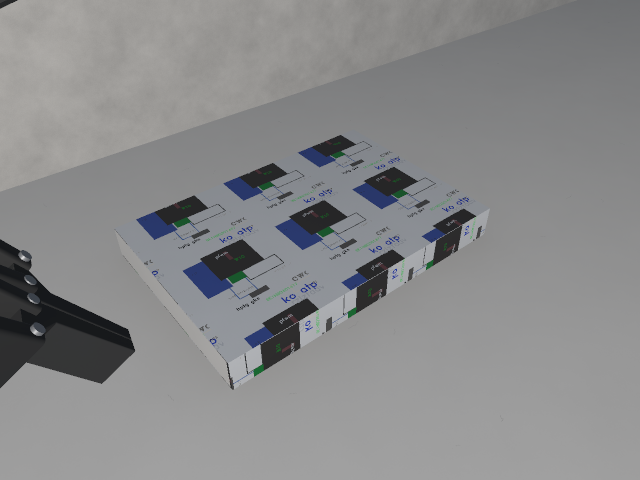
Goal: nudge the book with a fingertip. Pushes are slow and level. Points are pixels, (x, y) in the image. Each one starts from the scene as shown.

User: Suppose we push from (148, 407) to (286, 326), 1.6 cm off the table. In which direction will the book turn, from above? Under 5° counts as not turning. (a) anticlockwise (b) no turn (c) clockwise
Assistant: a

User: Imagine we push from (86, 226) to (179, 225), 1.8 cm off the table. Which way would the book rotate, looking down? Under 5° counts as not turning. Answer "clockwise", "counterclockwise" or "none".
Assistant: counterclockwise

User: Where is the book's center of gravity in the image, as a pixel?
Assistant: (306, 231)

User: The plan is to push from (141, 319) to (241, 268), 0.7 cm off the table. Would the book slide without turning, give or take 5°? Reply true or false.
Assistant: true

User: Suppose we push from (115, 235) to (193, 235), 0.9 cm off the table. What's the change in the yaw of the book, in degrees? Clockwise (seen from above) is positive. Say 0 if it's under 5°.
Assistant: -11
